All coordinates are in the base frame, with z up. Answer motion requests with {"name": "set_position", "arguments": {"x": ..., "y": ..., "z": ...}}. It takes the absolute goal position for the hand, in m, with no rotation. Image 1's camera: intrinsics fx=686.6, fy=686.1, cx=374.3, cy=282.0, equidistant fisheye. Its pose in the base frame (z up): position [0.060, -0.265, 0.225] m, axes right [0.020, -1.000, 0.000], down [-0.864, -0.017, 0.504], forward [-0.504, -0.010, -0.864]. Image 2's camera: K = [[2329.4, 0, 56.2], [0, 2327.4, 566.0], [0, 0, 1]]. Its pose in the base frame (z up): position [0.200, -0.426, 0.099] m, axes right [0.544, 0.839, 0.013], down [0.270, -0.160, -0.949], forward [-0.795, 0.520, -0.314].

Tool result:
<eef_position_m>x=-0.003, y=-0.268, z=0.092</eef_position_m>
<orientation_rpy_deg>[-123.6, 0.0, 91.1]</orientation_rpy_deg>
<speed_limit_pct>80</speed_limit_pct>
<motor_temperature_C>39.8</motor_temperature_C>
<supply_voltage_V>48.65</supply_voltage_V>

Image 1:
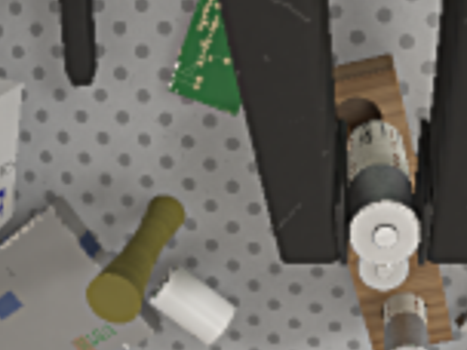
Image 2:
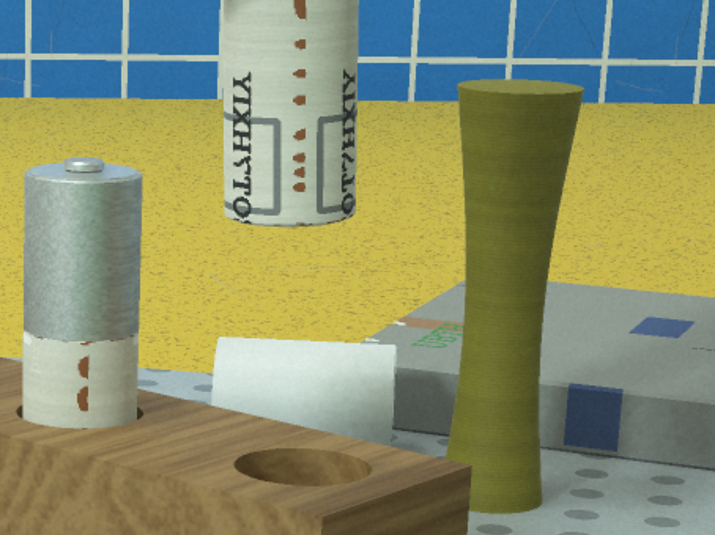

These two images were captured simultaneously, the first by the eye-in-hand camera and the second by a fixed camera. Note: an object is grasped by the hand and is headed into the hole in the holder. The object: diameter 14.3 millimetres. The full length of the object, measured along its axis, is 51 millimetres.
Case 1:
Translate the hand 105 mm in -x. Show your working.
Now at x=-0.003, y=-0.268, z=0.092
Move by x=-0.105, y=0.000, z=0.000
x: -0.003 - 0.105 = -0.108
y: -0.268 + 0.000 = -0.268
z: 0.092 + 0.000 = 0.092
Answer: {"name": "set_position", "arguments": {"x": -0.108, "y": -0.268, "z": 0.092}}
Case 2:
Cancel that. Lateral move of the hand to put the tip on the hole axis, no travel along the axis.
{"name": "set_position", "arguments": {"x": -0.005, "y": -0.262, "z": 0.092}}
